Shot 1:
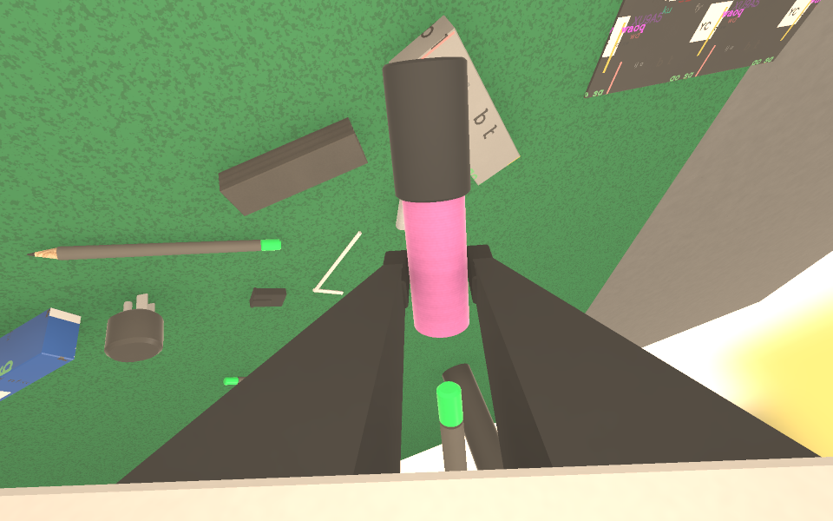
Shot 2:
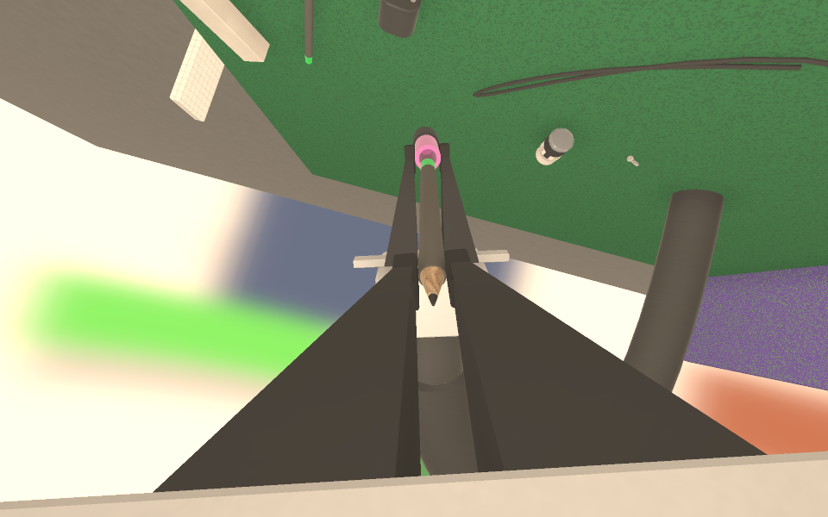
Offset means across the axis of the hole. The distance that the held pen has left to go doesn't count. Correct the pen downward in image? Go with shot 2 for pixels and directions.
Yes
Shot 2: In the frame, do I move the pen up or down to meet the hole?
down
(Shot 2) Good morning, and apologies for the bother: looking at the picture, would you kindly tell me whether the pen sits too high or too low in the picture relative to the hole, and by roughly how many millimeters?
Too high, by 1.7 mm
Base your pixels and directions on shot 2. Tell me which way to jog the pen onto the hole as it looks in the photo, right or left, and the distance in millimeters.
Right, 0.8 millimeters
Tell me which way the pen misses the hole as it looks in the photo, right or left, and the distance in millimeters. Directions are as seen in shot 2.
Left, 0.8 millimeters
